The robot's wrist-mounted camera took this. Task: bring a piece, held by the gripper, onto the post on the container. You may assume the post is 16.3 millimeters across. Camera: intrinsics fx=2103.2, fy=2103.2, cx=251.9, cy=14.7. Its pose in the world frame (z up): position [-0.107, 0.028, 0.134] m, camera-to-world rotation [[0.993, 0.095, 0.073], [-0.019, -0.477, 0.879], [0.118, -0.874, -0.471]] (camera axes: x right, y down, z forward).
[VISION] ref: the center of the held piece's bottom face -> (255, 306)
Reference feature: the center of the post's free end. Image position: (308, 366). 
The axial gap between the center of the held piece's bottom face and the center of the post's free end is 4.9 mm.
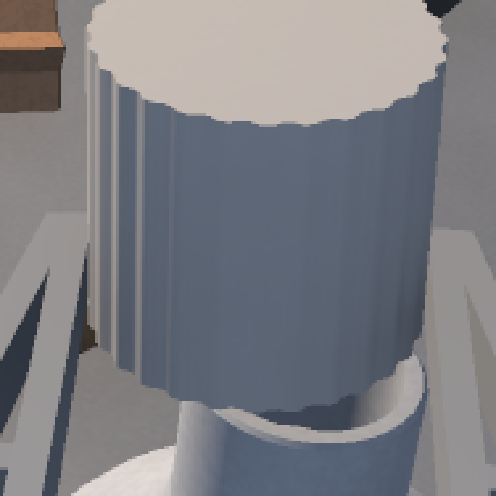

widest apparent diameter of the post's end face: 243 px
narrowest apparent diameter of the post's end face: 149 px
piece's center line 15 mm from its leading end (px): (263, 109)
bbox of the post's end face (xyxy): [188, 293, 428, 446]
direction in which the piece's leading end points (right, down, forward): [-0.03, 0.88, 0.47]
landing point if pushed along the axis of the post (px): (246, 365)
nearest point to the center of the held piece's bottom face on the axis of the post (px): (318, 307)

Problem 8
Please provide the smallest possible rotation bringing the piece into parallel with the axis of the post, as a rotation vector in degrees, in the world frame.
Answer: [1, 5, 0]

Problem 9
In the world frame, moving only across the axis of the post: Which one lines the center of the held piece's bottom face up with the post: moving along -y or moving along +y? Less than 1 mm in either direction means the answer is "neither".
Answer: neither

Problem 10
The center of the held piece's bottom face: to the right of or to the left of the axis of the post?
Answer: left

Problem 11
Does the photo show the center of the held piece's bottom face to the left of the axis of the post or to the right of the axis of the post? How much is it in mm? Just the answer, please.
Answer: left, 4.1 mm

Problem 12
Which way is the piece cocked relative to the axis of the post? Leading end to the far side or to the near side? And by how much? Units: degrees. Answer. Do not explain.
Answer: 0°

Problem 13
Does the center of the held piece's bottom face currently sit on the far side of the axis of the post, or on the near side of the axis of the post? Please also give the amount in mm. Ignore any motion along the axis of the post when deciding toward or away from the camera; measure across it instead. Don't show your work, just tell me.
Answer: near side, 1.0 mm

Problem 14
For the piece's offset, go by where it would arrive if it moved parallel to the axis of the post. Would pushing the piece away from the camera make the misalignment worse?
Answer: No

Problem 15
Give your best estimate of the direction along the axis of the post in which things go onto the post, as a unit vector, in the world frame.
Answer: [0.00, 0.00, -1.00]
